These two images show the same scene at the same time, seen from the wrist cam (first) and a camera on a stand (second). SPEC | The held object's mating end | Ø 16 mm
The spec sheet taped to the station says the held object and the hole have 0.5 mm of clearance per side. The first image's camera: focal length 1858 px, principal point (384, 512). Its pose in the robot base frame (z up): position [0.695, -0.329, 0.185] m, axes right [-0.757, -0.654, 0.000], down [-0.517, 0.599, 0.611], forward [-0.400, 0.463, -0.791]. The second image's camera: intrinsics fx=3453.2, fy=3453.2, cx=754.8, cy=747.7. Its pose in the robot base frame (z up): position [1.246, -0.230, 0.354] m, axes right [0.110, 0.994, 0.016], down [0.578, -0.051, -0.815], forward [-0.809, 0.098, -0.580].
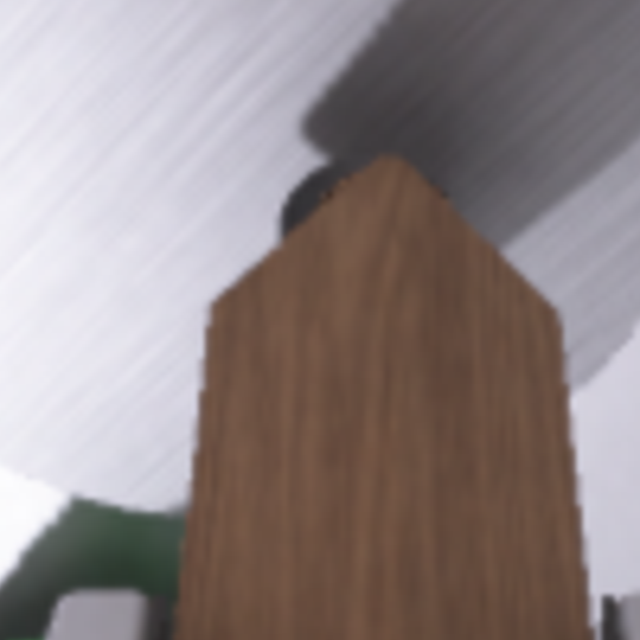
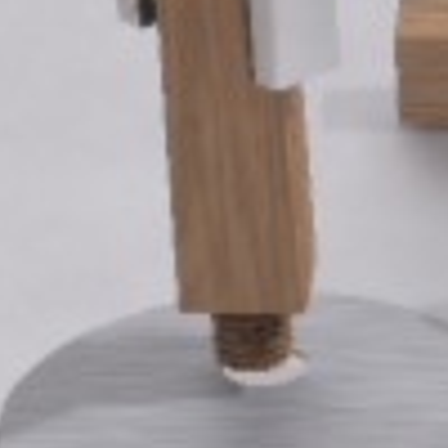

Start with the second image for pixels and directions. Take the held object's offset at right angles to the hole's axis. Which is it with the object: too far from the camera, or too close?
Too far from the camera, 2 mm.
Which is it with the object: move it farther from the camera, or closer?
Move it closer to the camera, 2 mm.
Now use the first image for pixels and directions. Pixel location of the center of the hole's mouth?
(360, 231)
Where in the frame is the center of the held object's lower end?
(384, 233)
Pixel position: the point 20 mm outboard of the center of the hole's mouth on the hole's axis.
(358, 335)
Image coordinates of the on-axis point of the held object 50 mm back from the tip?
(385, 537)
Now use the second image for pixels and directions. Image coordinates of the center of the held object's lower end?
(254, 354)
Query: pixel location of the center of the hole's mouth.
(264, 364)
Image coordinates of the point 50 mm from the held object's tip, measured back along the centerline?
(236, 124)
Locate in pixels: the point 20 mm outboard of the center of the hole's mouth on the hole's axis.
(258, 274)
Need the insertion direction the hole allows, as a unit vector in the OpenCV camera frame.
[-0.02, 0.81, 0.58]
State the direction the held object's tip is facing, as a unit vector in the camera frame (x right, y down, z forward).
[-0.02, 0.81, 0.58]
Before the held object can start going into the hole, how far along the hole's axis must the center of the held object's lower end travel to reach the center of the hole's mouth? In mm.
1 mm
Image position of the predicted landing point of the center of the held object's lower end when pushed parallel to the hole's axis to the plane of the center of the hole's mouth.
(254, 361)
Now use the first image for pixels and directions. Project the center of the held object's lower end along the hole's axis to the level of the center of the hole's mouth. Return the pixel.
(384, 227)
